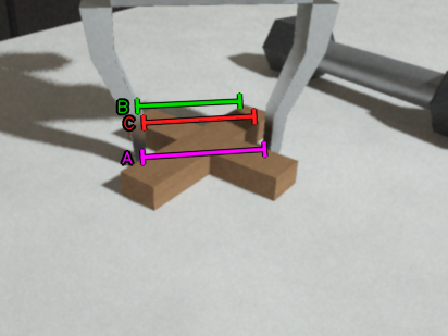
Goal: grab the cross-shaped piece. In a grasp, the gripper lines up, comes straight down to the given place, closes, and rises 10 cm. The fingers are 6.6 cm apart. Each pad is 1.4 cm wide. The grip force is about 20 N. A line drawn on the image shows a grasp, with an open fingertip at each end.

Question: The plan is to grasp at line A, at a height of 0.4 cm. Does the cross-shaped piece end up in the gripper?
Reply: Yes.
